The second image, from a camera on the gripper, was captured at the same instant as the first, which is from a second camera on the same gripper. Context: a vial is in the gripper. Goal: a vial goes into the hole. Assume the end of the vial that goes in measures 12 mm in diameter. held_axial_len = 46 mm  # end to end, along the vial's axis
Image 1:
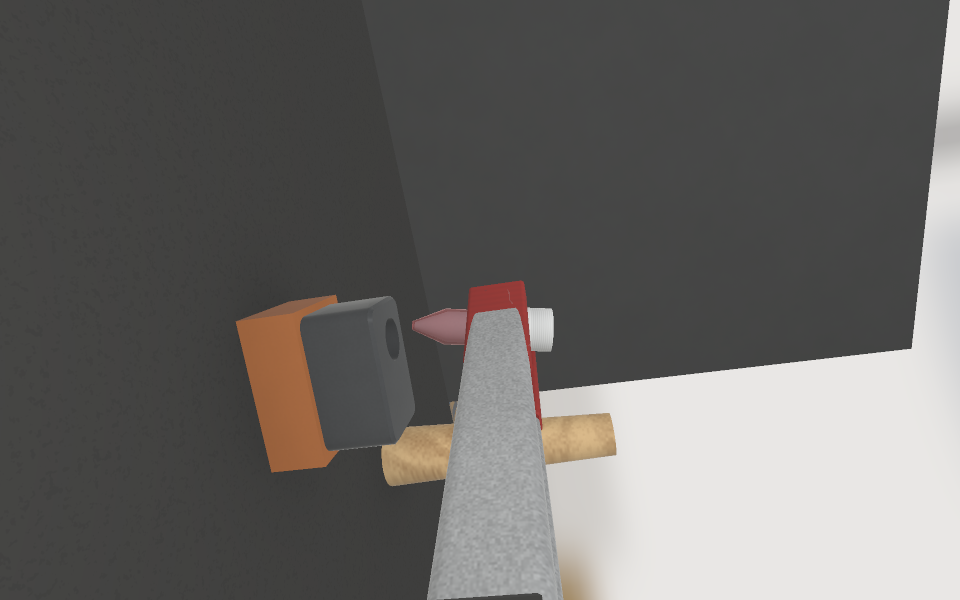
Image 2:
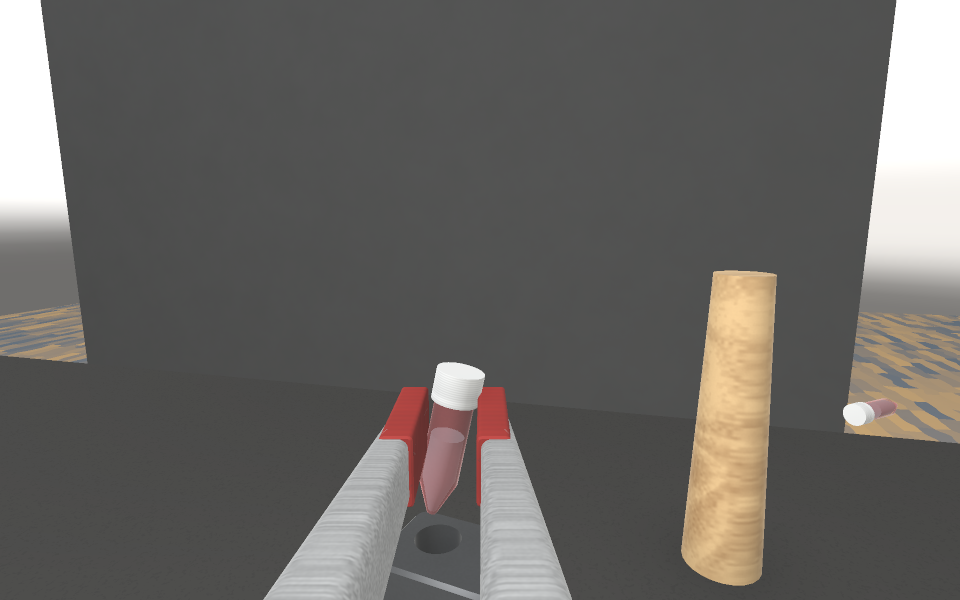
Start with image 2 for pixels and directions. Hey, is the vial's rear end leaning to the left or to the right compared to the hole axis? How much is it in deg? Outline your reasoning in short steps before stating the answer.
Leading end at [431, 511]
30 mm back along its center line: [450, 421]
If it were straight, that would be at [430, 419]
The difference has a component of 20.5 px to the right
At about 3.37 px/mm, that's 20.5 / 3.37 = 6.1 mm
Its rear end leans asin(6.1 / 30) = 12° that way, so its leading end points to the left
Answer: 12° right

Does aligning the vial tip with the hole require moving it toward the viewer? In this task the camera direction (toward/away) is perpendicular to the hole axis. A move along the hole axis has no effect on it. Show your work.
Image 2: leading end at [431, 511], hole at [438, 538]
Image 1: leading end at [412, 325], hole at [392, 338]
Let g be the gap along the axis, d the offset away from image 2's camera, and s the offset to the right in image 2
s ≈ -1.8 mm
In image 2 it looks 7.6 mm out along the axis: 0.83 g + 0.56 d = 7.6
In image 1 it looks -3.5 mm across the axis (down is positive): -0.67 d + 0.74 s = -3.5
Solving: g = 7.0 mm, d = 3.2 mm
Answer: Yes

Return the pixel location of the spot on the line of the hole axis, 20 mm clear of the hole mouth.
[437, 477]

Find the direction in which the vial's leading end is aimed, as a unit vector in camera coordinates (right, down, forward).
[-0.20, 0.97, 0.16]

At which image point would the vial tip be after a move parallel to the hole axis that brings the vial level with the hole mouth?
[432, 532]

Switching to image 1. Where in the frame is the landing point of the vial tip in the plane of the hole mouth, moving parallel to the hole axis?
[392, 328]
